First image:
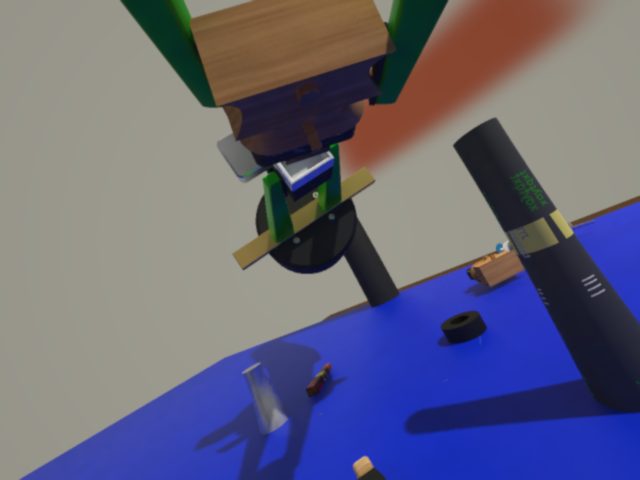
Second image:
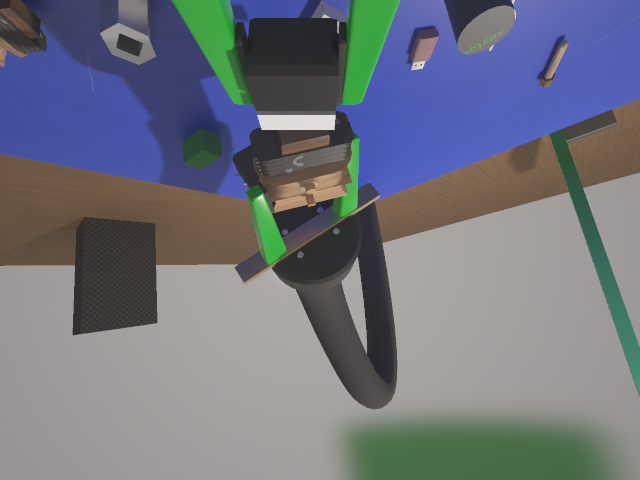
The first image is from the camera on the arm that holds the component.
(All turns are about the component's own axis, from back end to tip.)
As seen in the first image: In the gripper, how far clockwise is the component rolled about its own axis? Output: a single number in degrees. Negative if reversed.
-19
